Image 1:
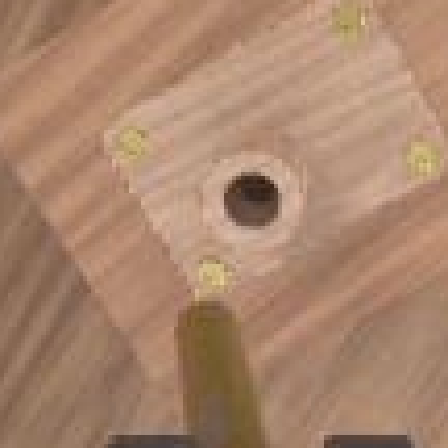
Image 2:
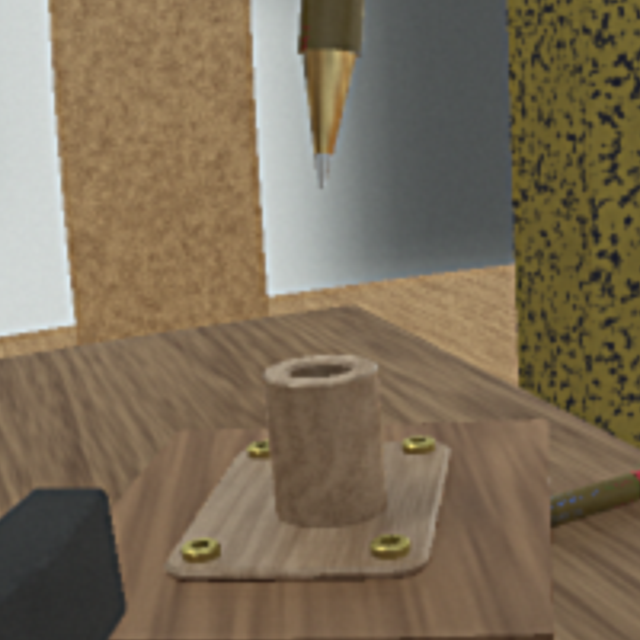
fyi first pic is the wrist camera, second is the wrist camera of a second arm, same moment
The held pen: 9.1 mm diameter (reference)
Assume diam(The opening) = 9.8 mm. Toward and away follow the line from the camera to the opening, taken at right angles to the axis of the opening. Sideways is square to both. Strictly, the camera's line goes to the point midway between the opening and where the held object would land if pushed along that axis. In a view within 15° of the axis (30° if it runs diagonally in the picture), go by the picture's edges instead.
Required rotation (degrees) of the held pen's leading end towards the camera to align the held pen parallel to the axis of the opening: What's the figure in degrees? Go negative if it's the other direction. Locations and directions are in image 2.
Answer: -8
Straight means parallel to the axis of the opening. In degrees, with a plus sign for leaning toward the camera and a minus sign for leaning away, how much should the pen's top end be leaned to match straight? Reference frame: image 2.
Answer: +8°
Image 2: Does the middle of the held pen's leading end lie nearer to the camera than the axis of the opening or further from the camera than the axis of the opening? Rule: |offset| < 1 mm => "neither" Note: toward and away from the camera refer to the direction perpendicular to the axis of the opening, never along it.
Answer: Nearer
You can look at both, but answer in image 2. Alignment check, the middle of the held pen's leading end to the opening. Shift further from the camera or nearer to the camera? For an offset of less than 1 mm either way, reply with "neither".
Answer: Further
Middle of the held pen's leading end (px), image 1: (200, 292)
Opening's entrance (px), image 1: (252, 202)
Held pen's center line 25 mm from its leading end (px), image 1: (209, 345)
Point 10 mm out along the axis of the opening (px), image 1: (246, 216)
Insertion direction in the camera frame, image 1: [0.00, -0.37, 0.93]
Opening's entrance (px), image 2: (319, 368)
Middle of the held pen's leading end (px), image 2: (321, 188)
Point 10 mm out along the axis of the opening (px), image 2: (315, 304)
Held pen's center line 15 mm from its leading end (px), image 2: (327, 82)
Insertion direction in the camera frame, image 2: [0.02, 0.95, 0.32]
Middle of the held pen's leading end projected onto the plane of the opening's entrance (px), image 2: (334, 382)
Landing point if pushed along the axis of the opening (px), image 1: (220, 243)
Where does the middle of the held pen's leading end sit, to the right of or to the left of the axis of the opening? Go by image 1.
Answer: Left
